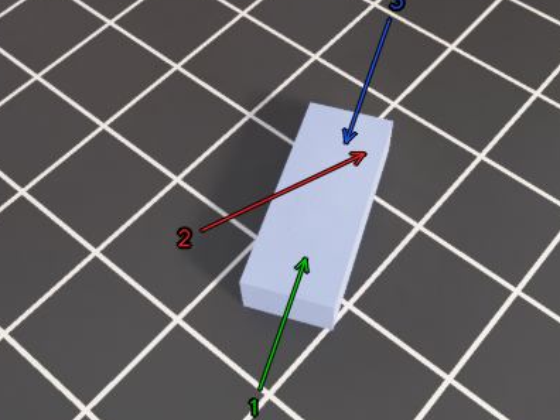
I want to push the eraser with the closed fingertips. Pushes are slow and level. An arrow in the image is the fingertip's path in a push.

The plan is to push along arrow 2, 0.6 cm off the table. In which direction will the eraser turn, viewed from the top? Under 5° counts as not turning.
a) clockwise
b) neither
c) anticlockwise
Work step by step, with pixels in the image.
The push goes from [202, 230] to [363, 153].
In the image, it goes mostly right.
The center of mass is at [320, 210].
The push's line passes above the center of mass.
Pushing right, above the center of mass, turns it clockwise.
Answer: a
